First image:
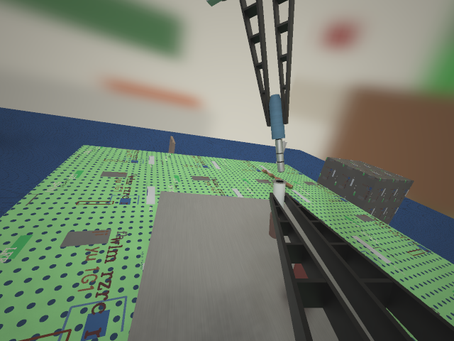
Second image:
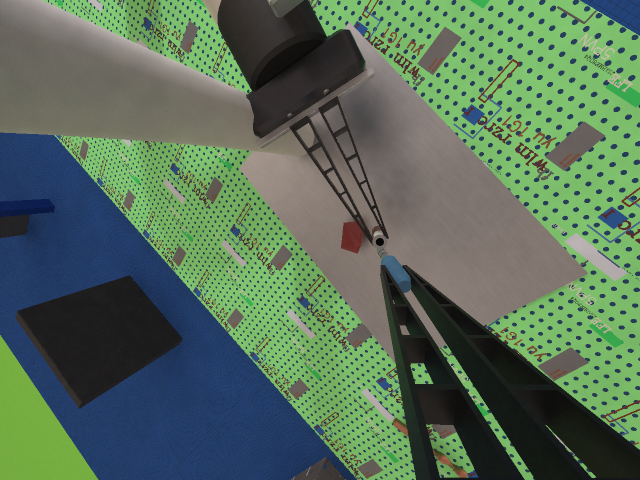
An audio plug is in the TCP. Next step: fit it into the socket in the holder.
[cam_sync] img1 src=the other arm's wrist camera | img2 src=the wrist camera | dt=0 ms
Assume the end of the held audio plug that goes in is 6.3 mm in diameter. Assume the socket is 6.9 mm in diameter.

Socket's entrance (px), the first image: (279, 181)
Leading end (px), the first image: (281, 172)
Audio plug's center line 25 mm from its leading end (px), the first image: (279, 144)
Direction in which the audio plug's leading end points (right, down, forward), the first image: [0.11, 0.99, 0.10]
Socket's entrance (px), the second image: (379, 241)
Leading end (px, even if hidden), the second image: (380, 249)
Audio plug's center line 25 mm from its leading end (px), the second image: (387, 260)
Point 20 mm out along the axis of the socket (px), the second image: (380, 247)
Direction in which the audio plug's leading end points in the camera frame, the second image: [0.01, -0.24, 0.97]
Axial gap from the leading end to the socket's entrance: 7 mm
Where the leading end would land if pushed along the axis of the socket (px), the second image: (380, 247)
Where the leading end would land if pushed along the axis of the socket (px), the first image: (280, 179)
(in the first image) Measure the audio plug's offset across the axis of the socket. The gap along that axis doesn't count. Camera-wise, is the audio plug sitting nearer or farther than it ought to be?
farther
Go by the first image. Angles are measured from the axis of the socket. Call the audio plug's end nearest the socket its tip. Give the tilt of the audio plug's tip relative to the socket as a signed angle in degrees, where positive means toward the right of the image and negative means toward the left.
+8°
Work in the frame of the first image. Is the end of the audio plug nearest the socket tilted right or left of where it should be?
right
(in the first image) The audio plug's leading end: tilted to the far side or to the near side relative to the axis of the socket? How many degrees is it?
Near side, 7 degrees
